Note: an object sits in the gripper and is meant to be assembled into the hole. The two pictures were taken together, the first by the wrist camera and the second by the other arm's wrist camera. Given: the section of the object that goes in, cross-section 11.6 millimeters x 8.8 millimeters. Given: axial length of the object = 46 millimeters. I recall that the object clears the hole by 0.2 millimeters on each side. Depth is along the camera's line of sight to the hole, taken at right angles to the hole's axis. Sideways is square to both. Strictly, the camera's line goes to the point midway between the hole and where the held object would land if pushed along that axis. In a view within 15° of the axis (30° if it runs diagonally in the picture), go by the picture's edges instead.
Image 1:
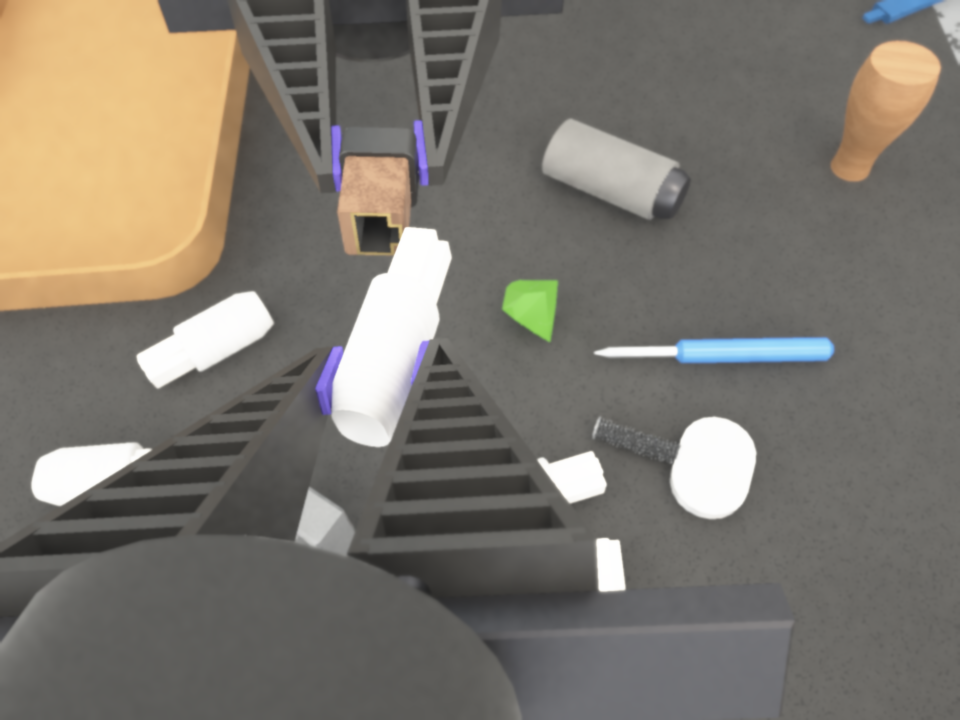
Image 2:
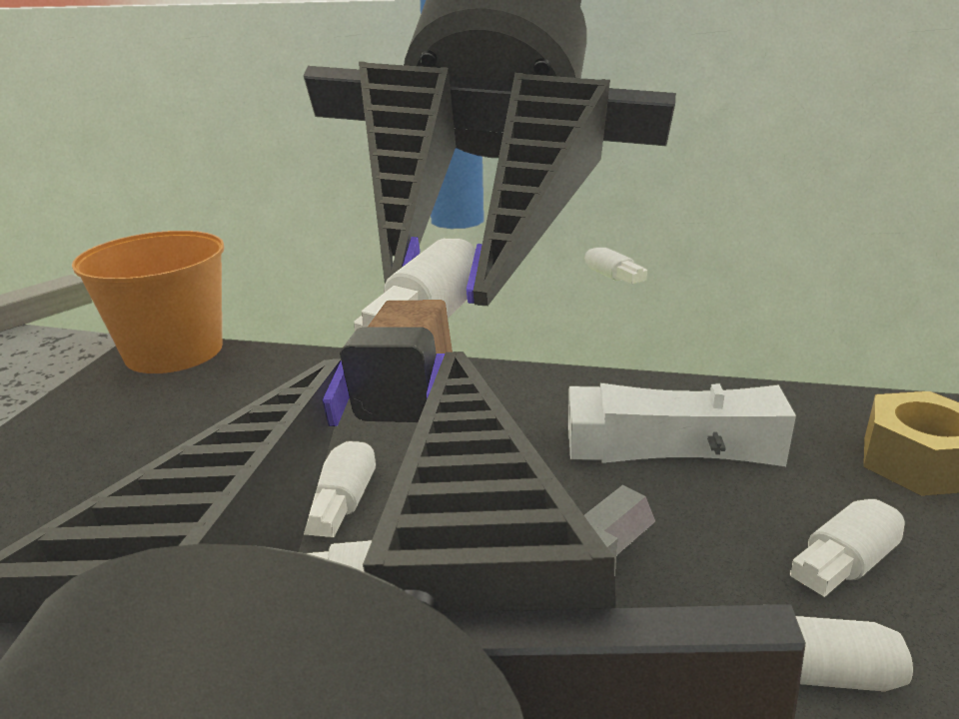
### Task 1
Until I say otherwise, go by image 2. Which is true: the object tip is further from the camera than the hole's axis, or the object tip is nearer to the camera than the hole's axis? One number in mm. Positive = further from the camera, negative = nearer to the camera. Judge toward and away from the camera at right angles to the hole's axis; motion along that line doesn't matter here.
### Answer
8.8
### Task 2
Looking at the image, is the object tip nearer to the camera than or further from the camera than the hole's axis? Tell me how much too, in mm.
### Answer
8.8 mm further
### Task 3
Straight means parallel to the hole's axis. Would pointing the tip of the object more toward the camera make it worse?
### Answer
No
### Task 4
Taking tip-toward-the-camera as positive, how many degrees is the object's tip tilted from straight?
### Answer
-7 degrees
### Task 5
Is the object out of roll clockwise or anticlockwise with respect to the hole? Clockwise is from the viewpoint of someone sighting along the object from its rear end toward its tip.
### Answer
anticlockwise
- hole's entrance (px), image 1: (373, 234)
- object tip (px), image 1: (425, 246)
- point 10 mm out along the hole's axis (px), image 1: (369, 270)
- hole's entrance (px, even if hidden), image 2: (419, 328)
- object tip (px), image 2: (374, 336)
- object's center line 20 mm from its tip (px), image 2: (416, 301)
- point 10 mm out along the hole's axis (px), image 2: (431, 309)
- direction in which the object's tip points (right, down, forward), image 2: [-0.41, 0.47, -0.78]
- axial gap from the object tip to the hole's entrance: 1.0 mm
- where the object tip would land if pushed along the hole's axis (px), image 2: (373, 338)
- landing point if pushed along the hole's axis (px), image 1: (425, 243)
